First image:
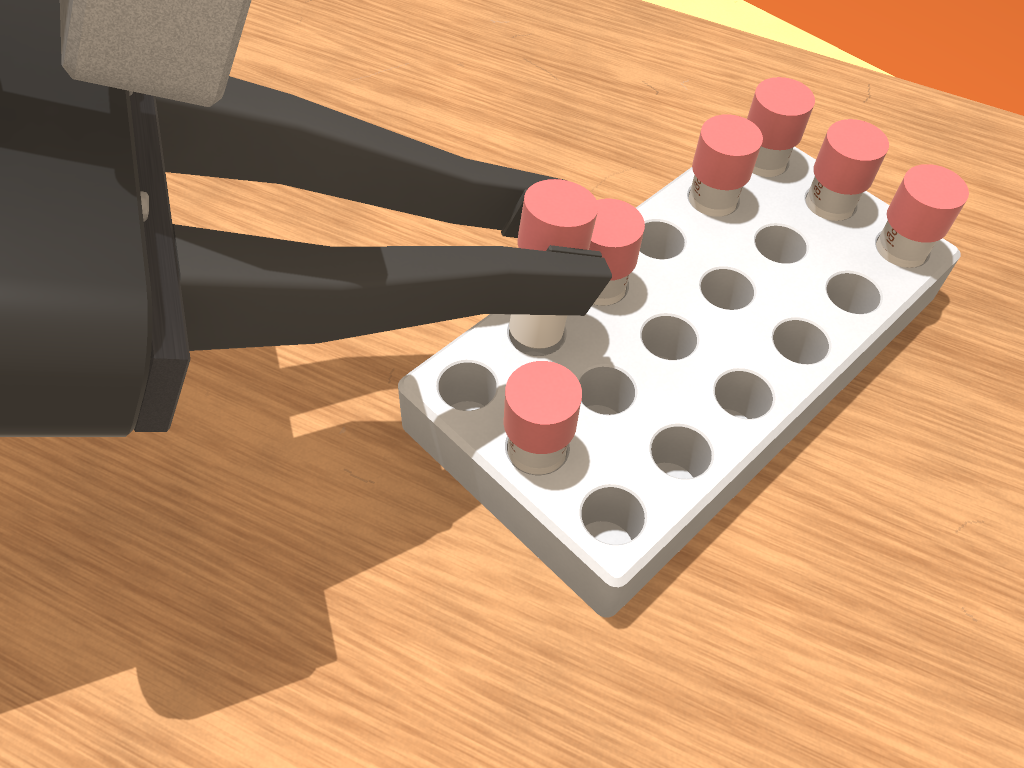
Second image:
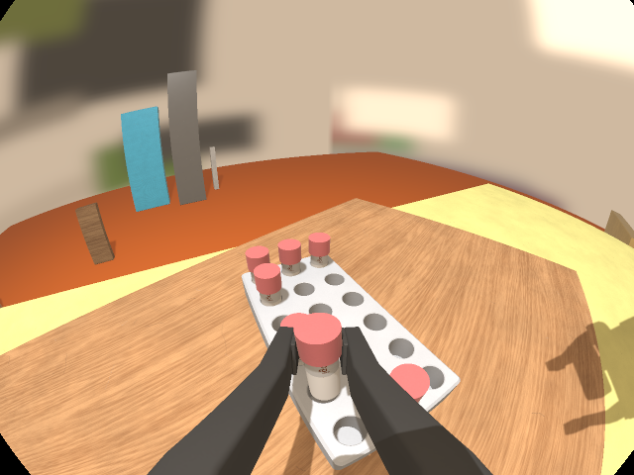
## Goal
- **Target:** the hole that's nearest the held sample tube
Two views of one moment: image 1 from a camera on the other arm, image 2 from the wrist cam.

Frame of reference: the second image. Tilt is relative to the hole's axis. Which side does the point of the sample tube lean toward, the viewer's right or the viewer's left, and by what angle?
The viewer's right, 5°
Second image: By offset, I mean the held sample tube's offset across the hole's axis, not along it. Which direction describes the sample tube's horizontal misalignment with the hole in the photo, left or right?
Right
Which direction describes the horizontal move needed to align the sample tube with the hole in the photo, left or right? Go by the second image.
Left
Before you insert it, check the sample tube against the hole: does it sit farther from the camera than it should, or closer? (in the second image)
Closer
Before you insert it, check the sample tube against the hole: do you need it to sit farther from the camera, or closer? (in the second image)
Farther
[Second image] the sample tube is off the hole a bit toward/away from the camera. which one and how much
toward, 0.7 mm
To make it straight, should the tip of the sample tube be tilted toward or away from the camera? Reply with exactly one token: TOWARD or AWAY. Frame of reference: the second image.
AWAY
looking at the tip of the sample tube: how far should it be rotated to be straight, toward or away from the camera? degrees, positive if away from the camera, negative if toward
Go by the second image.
+6°
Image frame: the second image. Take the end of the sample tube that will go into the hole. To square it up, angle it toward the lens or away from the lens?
Away from the lens
